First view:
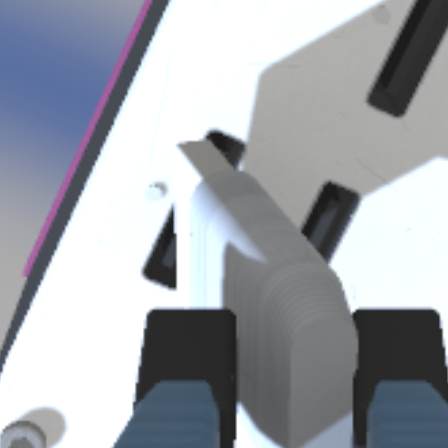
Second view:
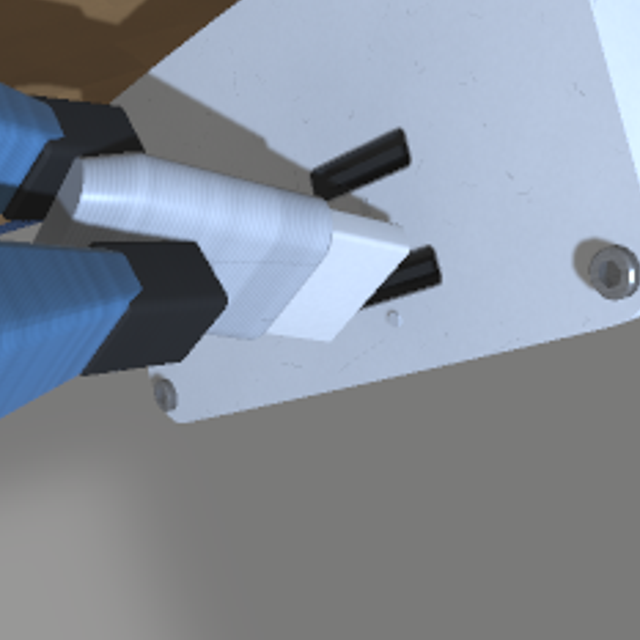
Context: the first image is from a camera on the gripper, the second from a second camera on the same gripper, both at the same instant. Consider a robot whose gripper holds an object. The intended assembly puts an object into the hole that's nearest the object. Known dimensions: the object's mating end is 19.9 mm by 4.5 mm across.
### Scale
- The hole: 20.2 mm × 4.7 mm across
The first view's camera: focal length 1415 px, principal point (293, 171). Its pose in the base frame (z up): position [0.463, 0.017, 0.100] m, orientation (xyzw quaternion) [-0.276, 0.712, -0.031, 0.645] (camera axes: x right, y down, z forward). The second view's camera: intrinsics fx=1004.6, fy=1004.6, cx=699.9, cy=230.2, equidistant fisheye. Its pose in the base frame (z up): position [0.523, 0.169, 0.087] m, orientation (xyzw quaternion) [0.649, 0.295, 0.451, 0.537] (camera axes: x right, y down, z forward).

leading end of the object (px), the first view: (193, 219)
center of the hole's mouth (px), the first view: (193, 210)
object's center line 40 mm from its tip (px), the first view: (315, 393)
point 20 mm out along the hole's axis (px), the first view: (190, 269)
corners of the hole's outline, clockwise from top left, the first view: (210, 128), (247, 144), (177, 290), (140, 275)
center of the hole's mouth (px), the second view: (386, 280)
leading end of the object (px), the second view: (364, 285)
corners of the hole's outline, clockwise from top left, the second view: (335, 279), (432, 245), (442, 282), (344, 313)
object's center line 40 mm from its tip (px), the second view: (69, 229)
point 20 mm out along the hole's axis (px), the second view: (262, 308)
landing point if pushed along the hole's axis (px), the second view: (385, 281)
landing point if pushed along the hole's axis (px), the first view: (194, 209)

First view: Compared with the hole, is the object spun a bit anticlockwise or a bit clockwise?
anticlockwise

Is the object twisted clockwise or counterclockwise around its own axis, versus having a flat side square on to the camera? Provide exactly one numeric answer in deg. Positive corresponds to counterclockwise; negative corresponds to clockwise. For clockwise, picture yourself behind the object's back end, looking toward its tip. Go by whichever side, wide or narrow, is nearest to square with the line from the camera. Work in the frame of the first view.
-31

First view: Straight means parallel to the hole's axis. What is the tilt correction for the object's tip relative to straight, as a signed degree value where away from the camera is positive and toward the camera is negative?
+6°

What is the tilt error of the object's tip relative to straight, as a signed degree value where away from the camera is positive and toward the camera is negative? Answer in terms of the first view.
-6°

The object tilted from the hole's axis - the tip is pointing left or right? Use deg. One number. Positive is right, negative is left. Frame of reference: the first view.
-17

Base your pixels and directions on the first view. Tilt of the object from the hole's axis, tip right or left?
left

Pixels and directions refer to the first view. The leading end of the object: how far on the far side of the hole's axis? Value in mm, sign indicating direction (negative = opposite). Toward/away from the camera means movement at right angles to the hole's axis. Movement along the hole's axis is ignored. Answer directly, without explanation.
0
